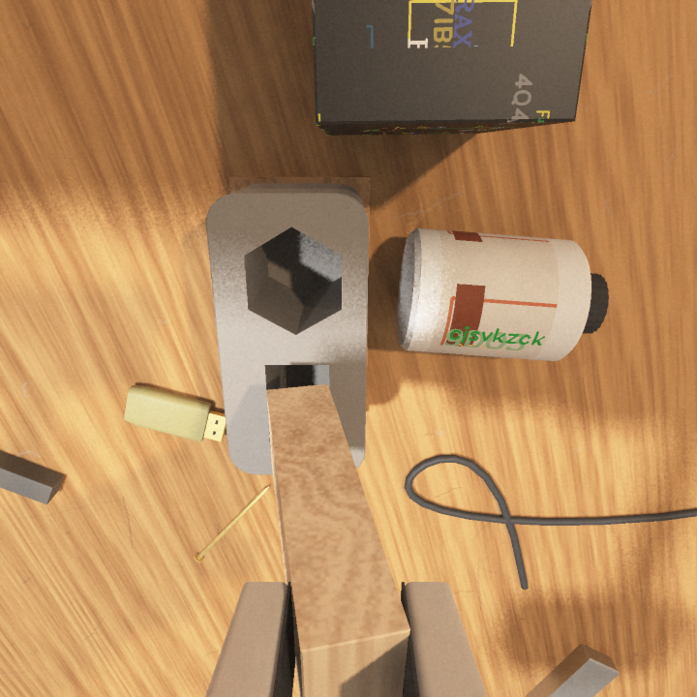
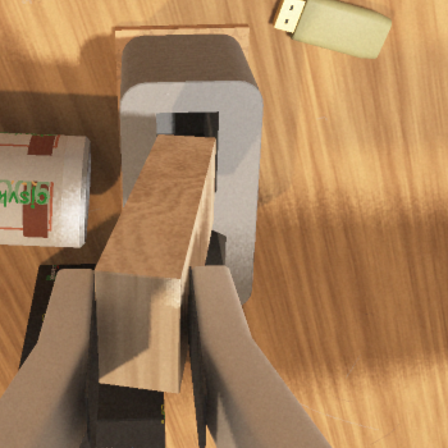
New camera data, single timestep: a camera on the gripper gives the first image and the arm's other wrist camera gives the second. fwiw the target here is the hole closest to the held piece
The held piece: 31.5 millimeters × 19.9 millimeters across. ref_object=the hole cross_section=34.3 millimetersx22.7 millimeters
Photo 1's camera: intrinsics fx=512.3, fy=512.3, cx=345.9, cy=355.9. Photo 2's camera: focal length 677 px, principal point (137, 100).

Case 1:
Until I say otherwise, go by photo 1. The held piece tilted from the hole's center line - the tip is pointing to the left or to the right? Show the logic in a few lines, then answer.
Tip at (298, 426)
50 mm back along its center line: (323, 540)
If it were straight, that would be at (281, 527)
The difference has a component of 43.7 px to the right
At about 3.99 px/mm, that's 43.7 / 3.99 = 11.0 mm
Its rear end leans asin(11.0 / 50) = 13° that way, so its tip points to the left
So: Left
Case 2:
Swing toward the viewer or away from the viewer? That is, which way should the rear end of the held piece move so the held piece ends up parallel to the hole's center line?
Toward
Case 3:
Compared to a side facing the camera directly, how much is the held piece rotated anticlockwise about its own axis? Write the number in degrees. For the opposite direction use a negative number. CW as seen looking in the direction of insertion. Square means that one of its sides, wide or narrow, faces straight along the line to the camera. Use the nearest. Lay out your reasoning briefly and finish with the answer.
Across its tip, its midline runs from (269, 429) to (327, 423)
Square to the camera, that would run from (269, 432) to (327, 419)
So it's rolled about 8° clockwise
So: -8
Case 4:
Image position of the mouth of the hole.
(298, 408)
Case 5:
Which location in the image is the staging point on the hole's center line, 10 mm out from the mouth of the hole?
(296, 421)
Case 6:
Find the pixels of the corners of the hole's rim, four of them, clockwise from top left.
(264, 365), (329, 365), (330, 448), (270, 448)
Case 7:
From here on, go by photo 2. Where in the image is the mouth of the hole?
(187, 153)
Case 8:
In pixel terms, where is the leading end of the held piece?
(186, 177)
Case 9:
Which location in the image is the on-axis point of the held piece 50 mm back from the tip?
(163, 250)
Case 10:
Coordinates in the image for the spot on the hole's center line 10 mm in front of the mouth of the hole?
(189, 167)
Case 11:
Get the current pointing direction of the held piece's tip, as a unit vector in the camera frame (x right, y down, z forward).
[0.20, -0.31, 0.93]
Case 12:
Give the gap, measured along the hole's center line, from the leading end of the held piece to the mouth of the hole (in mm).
15.0 mm
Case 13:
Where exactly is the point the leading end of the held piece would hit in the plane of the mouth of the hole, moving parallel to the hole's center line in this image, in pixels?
(183, 156)
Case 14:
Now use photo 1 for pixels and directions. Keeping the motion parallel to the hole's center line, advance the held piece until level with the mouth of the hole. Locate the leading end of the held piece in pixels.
(302, 405)
